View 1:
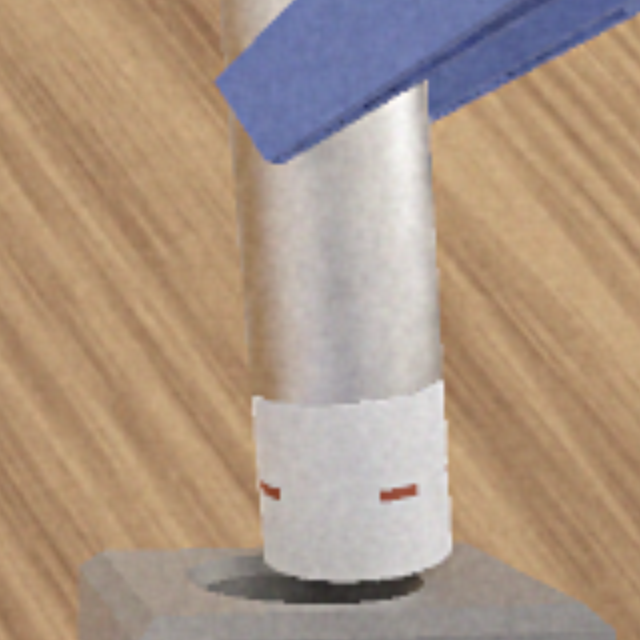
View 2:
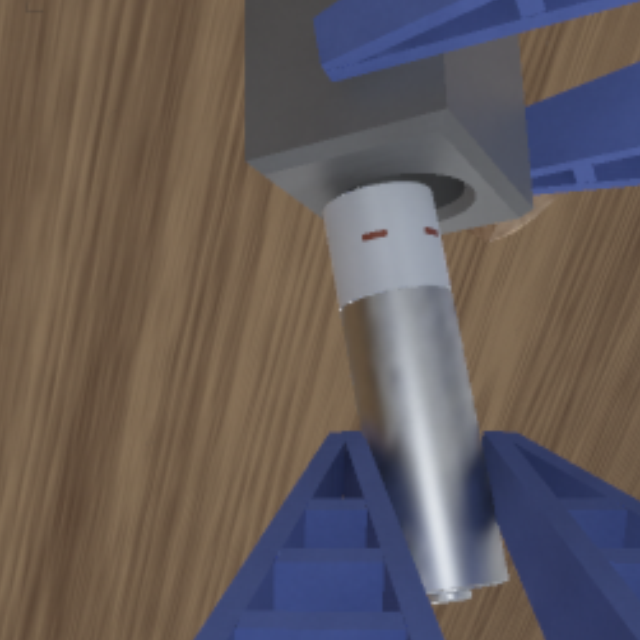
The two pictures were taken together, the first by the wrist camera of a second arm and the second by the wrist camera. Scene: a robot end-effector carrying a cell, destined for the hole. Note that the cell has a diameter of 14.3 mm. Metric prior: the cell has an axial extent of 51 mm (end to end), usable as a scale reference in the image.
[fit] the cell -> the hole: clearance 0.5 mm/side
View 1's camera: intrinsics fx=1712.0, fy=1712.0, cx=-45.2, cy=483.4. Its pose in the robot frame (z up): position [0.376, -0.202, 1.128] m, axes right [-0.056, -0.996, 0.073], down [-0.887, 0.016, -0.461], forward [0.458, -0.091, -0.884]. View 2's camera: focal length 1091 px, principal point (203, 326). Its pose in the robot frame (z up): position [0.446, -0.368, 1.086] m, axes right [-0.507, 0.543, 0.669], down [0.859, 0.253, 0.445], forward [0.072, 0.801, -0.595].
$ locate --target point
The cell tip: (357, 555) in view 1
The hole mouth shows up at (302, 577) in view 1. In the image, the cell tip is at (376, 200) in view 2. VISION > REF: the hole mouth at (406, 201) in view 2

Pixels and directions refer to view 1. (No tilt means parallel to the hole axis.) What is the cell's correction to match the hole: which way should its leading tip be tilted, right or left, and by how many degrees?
Left, 5 degrees
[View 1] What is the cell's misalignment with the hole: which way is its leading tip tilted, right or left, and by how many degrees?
Right, 5 degrees
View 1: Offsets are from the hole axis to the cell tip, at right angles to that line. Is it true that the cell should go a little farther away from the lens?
No
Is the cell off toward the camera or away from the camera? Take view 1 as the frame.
away from the camera
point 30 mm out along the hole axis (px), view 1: (311, 182)
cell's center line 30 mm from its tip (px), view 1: (331, 171)
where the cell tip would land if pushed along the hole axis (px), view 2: (376, 192)
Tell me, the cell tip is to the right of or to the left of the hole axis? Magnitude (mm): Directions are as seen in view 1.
right, 4.1 mm
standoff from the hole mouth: 1.1 mm
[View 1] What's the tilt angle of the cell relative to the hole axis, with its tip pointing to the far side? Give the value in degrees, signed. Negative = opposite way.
7
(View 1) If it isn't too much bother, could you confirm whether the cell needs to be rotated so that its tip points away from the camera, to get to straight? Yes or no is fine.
No
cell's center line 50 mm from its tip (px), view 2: (449, 590)
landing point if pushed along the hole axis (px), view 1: (356, 569)
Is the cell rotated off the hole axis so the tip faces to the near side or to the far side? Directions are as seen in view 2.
near side
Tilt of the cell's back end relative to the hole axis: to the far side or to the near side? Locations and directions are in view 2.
far side
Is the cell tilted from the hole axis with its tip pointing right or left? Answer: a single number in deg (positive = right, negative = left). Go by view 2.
-7
